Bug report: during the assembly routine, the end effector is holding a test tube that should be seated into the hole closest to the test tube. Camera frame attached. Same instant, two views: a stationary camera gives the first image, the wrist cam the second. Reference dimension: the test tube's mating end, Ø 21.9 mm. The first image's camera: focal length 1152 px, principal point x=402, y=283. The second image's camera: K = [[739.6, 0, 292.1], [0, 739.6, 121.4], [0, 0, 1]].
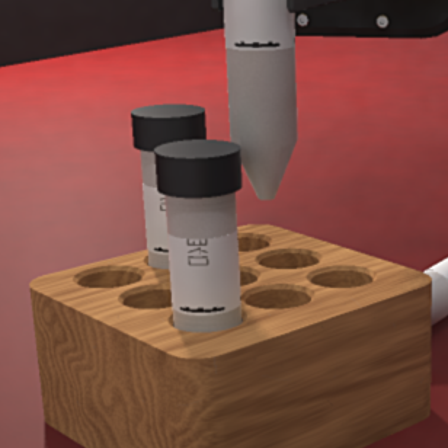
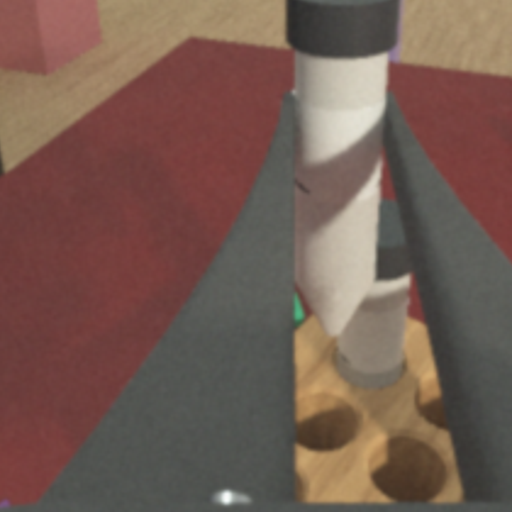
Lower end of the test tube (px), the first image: x=266, y=198
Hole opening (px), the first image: x=278, y=296
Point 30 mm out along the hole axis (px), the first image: x=275, y=211
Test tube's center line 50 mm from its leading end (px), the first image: x=260, y=45
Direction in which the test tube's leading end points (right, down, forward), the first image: [0.00, 0.94, 0.33]
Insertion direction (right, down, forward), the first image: [0.00, 0.94, 0.33]
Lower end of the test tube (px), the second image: x=332, y=329
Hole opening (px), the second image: x=321, y=417
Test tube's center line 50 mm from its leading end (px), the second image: x=336, y=179
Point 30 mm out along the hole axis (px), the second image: x=323, y=343
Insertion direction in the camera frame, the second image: [0.00, 0.89, 0.45]
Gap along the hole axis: 34.7 mm
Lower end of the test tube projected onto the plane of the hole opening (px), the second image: x=329, y=415
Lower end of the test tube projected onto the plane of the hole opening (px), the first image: x=270, y=296

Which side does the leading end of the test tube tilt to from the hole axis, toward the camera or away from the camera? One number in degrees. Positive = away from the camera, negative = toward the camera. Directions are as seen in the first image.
0

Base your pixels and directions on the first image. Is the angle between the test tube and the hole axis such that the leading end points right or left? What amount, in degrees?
0°

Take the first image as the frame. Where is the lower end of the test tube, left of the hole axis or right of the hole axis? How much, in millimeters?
Left, 2.6 mm

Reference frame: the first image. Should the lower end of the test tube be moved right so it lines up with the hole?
Yes
